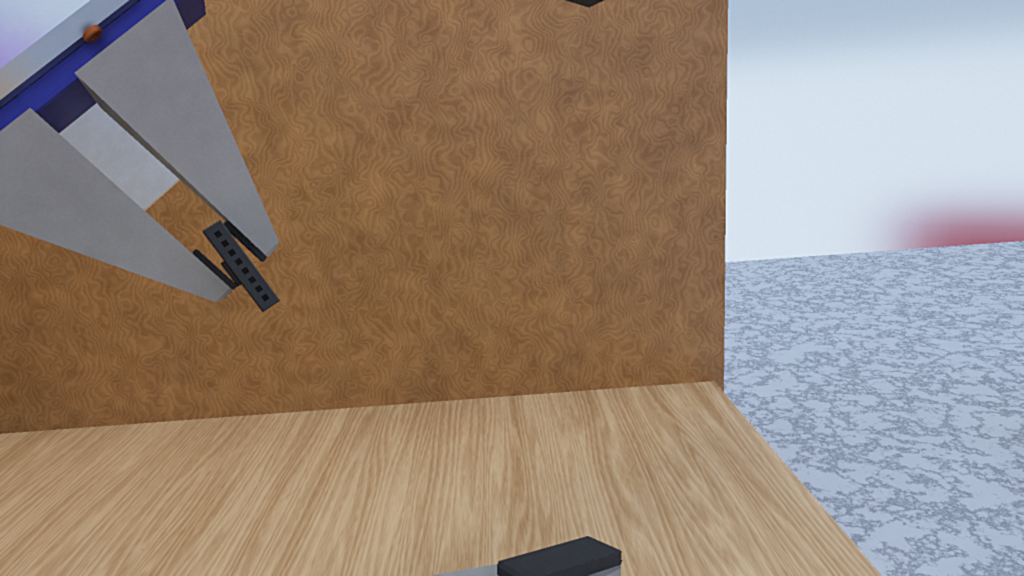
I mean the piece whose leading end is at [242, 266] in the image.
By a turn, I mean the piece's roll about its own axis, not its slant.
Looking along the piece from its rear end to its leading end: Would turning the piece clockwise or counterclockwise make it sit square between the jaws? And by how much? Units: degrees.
11° clockwise
